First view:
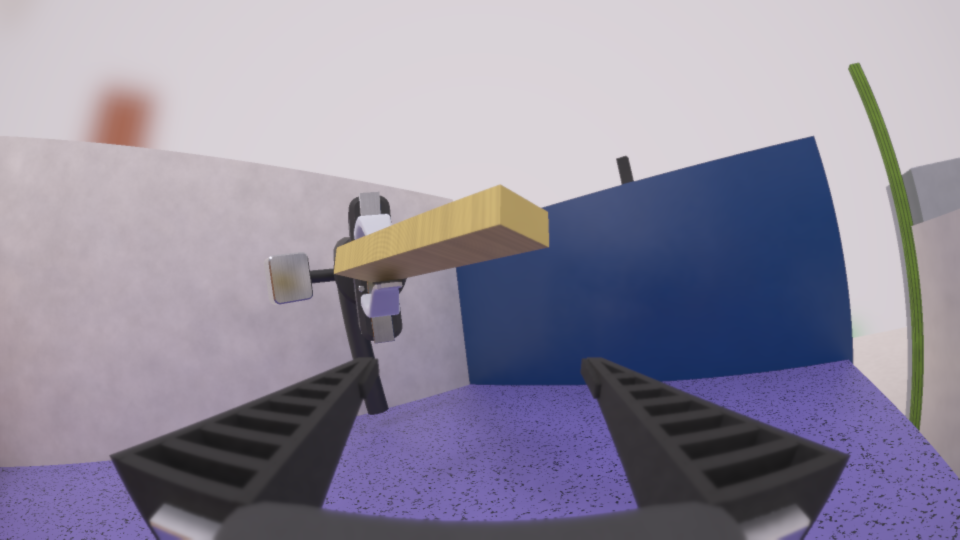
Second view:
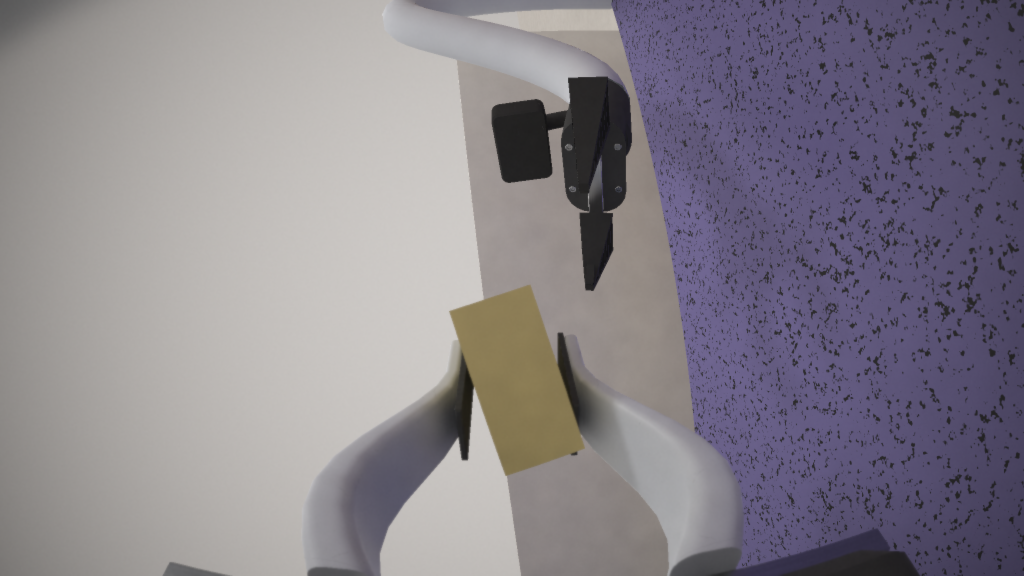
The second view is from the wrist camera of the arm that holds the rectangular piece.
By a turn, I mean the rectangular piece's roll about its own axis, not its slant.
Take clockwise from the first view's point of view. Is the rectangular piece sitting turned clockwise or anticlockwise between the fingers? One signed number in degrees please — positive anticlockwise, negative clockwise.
-15.8
